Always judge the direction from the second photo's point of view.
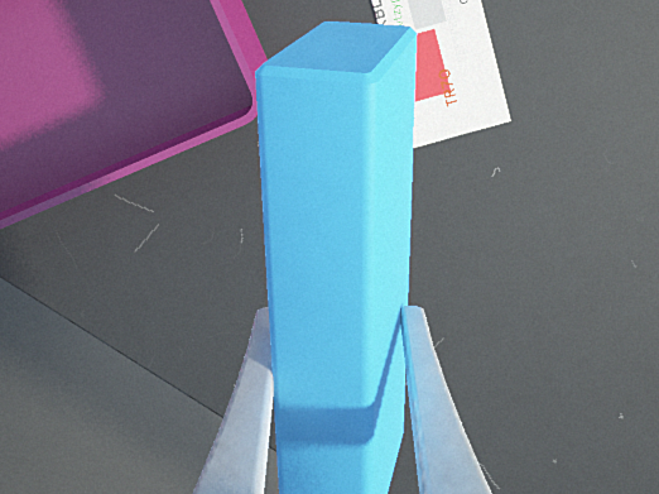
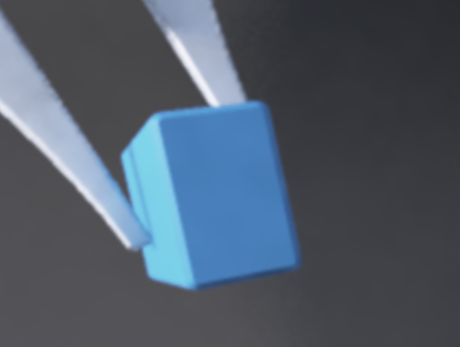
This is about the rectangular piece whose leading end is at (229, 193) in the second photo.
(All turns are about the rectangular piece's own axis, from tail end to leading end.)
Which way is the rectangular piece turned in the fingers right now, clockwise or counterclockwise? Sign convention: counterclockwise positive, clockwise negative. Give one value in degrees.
-16.9

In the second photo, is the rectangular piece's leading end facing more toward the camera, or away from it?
Toward

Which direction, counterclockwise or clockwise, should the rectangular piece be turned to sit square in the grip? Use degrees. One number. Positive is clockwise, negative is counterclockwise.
-16.9
